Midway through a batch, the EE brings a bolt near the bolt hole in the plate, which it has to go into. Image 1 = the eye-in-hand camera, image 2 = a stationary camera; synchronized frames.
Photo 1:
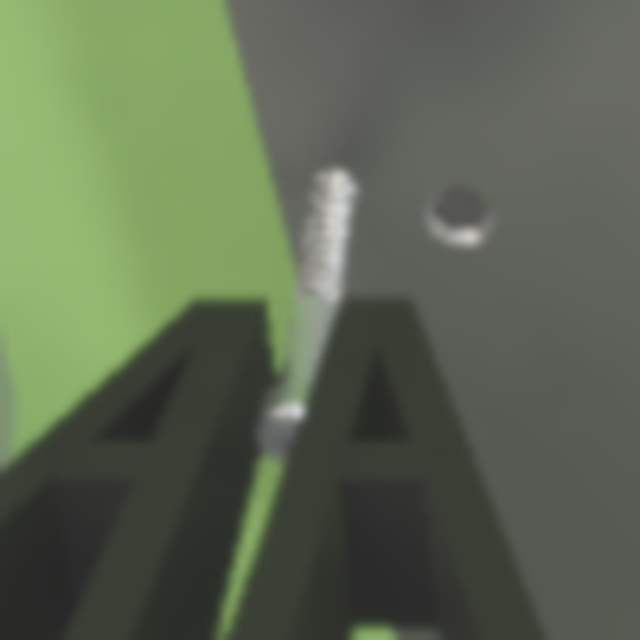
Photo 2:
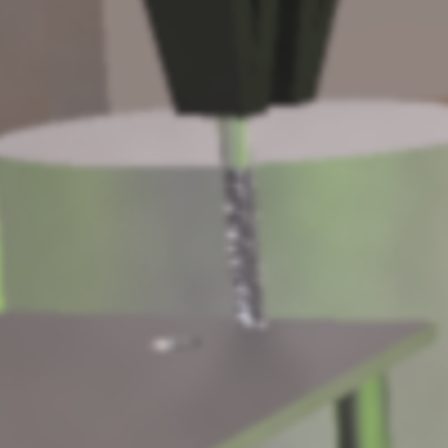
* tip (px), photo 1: (334, 187)
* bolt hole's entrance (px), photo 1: (460, 215)
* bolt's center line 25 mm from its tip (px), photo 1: (297, 413)
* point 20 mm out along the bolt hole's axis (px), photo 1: (429, 391)
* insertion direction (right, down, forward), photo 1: [0.00, -0.56, 0.83]
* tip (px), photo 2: (250, 324)
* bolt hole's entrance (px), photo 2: (177, 344)
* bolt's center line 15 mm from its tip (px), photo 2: (237, 162)
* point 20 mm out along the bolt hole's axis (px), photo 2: (163, 119)
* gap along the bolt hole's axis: 0.2 mm
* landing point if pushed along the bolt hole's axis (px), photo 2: (251, 326)
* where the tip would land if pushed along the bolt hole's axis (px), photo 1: (334, 185)
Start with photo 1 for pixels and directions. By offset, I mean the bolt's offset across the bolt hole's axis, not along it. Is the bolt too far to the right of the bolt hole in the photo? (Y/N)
N
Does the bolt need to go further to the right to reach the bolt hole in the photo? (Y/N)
Y
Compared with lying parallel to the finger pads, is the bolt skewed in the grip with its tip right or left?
left
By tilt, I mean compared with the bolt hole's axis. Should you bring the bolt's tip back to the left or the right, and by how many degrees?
The right, 3°
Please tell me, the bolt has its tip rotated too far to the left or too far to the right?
Too far to the left.
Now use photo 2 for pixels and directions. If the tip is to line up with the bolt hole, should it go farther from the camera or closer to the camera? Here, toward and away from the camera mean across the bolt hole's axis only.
closer
